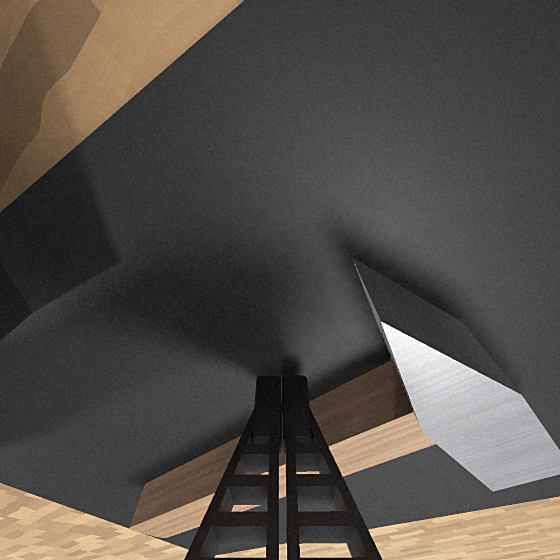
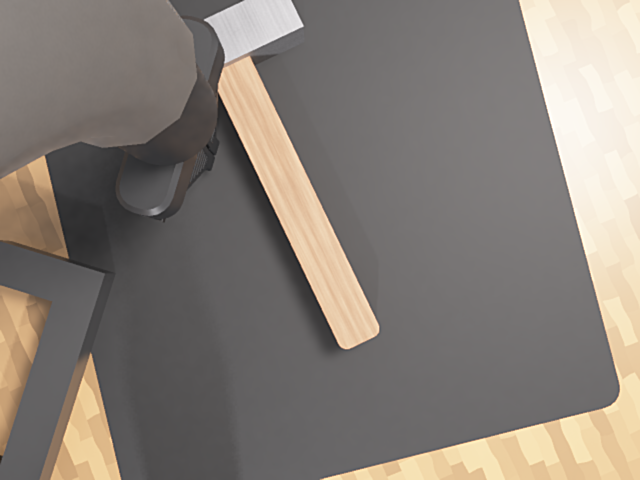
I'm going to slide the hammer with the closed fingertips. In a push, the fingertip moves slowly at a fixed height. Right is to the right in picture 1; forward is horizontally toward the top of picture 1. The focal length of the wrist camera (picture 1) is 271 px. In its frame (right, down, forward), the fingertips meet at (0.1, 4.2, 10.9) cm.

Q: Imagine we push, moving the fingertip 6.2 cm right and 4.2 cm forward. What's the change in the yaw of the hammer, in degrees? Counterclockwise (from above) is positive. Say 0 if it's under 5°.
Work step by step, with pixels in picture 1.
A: The push goes from (281, 384) to (476, 302).
In picture 1, it goes mostly right.
The center of mass is at (436, 406). Projected to the push's height, it's at (426, 385).
The push's line passes above the center of mass.
Pushing right, above the center of mass, turns it clockwise.
Answer: -39

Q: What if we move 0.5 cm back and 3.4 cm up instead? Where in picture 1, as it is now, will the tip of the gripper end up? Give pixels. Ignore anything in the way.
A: (282, 490)

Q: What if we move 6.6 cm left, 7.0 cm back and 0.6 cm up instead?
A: (155, 475)

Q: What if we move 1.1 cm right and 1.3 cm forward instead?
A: (311, 362)

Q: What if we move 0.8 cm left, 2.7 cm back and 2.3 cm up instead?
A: (262, 480)

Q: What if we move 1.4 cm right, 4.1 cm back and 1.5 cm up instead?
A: (313, 472)
